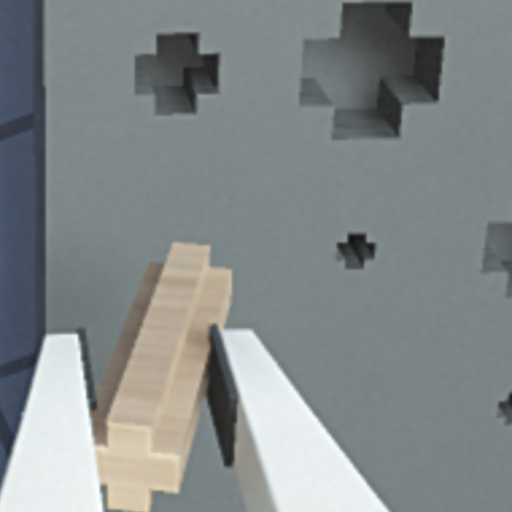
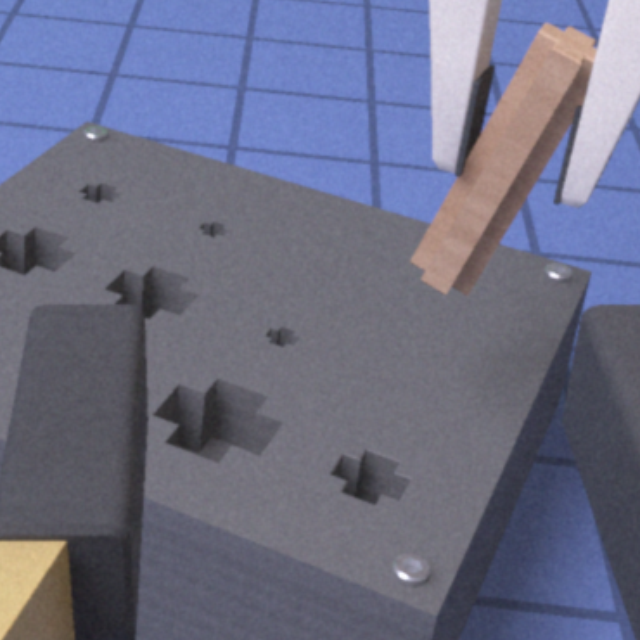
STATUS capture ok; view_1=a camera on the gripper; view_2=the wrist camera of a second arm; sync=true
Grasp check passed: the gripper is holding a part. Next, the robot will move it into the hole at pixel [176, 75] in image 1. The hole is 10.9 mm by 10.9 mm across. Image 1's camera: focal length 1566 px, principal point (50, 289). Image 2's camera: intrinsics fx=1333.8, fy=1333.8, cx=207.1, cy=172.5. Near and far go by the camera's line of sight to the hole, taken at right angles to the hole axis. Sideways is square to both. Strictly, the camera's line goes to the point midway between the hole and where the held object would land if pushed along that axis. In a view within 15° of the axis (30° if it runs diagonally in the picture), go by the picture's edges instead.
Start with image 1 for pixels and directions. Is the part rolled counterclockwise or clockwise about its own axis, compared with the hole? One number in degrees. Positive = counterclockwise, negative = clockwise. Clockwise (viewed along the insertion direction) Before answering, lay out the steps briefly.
Across its tip, its midline runs from (149, 276) to (231, 284)
Matched to the hole, that would run from (149, 276) to (231, 284)
So it's rolled about 0°
Answer: 0

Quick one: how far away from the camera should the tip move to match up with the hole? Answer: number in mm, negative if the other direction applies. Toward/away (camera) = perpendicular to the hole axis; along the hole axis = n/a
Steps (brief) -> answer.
Image 1: tip at (190, 280), hole at (176, 75)
Image 2: tip at (442, 273), hole at (371, 476)
Let g be the gap along the axis, d the offset away from image 1's camera, and s the offset to the right in image 1
s ≈ -7.3 mm
In image 1 it looks 22.7 mm out along the axis: 0.32 g + 0.94 d + 0.05 s = 22.7
In image 2 it looks 31.3 mm out along the axis: 0.76 g + 0.64 d - 0.09 s = 31.3
Solving: g = 27.6 mm, d = 15.2 mm
Answer: -15.2

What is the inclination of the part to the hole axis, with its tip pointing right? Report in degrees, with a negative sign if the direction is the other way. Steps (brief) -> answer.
Tip at (190, 280)
30 mm back along its center line: (147, 408)
If it were straight, that would be at (231, 404)
The difference has a component of 79.7 px left
At about 9.88 px/mm, that's 79.7 / 9.88 = 8.1 mm
Its back end leans asin(8.1 / 30) = 16° that way, so its tip points right
Answer: 16

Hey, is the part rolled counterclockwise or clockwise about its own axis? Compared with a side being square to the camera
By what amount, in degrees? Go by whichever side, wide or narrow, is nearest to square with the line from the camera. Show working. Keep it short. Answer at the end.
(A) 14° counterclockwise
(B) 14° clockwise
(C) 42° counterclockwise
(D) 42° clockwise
Across its tip, its midline runs from (149, 276) to (231, 284)
Square to the camera, that would run from (150, 267) to (230, 293)
So it's rolled about 14° counterclockwise
Answer: A
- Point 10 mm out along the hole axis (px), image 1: (187, 99)
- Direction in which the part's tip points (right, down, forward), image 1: [0.22, -0.44, 0.87]
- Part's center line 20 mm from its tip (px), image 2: (502, 170)
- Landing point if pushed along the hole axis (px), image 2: (415, 418)
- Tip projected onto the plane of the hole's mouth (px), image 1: (161, 194)

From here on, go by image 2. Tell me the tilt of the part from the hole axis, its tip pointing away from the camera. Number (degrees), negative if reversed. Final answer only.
2
